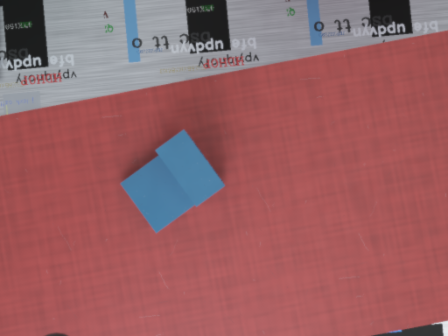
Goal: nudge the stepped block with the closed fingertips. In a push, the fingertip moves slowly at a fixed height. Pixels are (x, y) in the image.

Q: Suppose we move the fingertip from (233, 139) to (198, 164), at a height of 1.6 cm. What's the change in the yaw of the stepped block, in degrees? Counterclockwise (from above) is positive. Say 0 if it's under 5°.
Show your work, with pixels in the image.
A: In the image, it goes mostly left.
The center of mass is at (184, 174).
The push's line passes through the center of mass.
Pushing left, through the center of mass, slides it with almost no turn.
Answer: 0
